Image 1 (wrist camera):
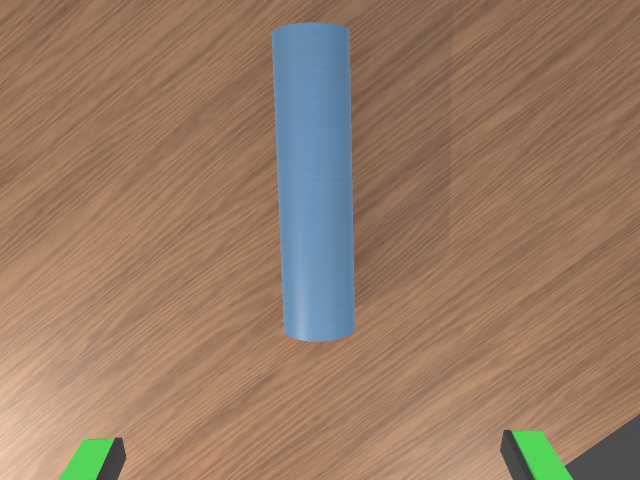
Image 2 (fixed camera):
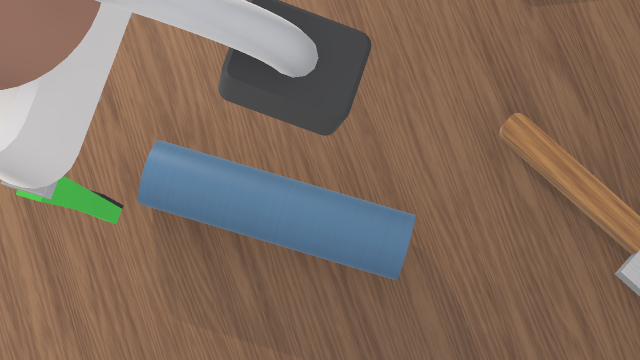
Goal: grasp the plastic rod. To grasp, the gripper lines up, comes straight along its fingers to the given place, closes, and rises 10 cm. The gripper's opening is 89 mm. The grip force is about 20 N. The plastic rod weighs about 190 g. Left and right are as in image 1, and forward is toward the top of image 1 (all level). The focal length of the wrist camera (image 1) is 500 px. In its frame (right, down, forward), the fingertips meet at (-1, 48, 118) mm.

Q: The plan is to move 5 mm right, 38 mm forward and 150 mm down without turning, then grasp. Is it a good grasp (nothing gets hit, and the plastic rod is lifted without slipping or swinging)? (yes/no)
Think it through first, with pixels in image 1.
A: Open fingertips: (236, 214) and (407, 212)
Their height above the table: 35 mm
Way in: clear.
The fingers overlap it by 7 mm from their tips.
They meet a corner or a slope.
That's too steep for friction to hold.
Answer: no

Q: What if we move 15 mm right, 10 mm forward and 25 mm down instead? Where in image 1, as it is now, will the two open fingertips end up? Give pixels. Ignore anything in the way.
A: (208, 362) and (522, 357)

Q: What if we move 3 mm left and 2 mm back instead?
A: (112, 456) and (487, 449)
